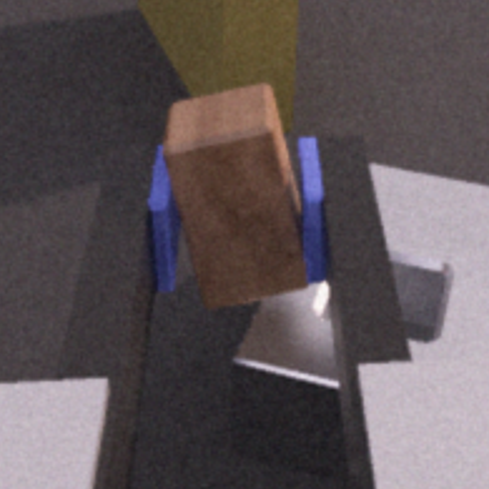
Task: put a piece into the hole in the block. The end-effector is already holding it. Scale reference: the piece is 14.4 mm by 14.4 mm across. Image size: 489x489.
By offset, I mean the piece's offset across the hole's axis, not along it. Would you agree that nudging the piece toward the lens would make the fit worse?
Yes
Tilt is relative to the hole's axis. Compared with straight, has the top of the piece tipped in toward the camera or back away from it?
It has tipped 4 degrees back away from the camera.
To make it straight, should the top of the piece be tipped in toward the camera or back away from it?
It should be tipped 4 degrees in toward the camera.
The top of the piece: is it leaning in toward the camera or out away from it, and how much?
Out away from the camera, 4 degrees
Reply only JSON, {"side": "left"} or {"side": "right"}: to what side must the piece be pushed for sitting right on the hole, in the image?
{"side": "right"}
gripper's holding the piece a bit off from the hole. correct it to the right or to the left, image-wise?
to the right
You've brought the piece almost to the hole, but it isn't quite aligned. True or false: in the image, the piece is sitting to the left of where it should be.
True
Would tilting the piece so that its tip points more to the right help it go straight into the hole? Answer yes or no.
no
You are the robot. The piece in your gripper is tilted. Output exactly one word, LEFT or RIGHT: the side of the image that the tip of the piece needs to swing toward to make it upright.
LEFT
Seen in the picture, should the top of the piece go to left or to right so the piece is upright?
right
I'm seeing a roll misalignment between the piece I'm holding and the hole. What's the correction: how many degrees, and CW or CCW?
19° CW
